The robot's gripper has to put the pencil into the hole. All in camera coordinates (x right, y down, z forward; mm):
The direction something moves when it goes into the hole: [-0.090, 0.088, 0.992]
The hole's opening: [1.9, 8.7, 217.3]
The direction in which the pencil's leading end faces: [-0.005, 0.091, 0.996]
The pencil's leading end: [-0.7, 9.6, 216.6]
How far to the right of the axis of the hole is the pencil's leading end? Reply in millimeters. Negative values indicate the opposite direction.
-3

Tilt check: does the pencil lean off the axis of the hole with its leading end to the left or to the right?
right

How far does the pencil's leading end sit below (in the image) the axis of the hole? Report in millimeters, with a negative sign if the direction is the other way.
1
